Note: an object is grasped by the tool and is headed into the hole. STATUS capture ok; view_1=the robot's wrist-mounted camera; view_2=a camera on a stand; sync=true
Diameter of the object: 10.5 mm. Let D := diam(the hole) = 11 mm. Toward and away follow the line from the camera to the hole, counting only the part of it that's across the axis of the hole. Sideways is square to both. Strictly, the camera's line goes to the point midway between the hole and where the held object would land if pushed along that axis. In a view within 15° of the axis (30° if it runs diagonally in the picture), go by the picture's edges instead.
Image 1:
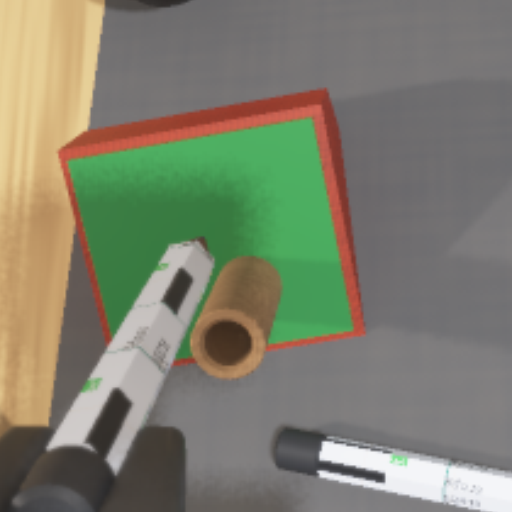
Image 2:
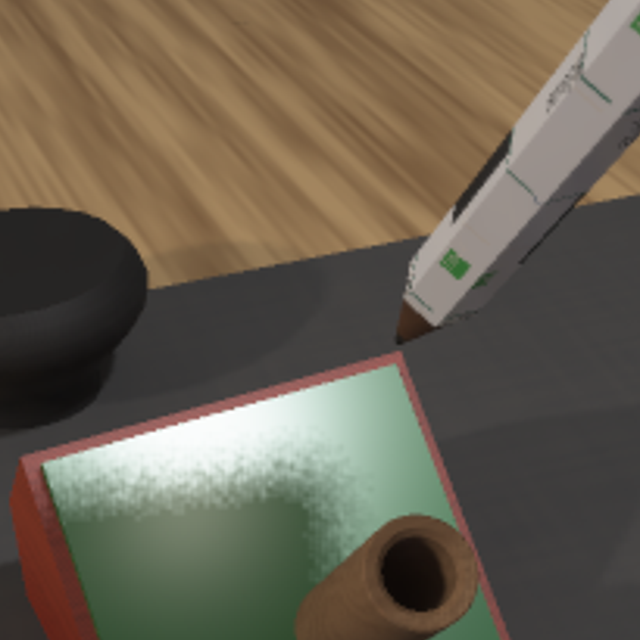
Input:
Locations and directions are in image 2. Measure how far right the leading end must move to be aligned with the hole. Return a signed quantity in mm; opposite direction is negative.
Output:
6.8
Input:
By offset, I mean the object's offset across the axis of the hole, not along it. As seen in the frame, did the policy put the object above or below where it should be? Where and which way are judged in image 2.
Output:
Above
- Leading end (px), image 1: (202, 238)
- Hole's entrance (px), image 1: (227, 345)
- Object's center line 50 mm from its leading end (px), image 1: (159, 321)
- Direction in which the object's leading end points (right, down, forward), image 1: [0.01, -0.26, 0.97]
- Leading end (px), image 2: (398, 341)
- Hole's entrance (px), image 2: (421, 572)
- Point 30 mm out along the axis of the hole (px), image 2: (492, 518)
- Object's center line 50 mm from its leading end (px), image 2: (533, 179)
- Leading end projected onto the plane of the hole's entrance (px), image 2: (369, 377)
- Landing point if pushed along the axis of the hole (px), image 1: (213, 220)
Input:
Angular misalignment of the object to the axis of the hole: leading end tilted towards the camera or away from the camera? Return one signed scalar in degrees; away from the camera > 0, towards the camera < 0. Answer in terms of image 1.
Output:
0.3
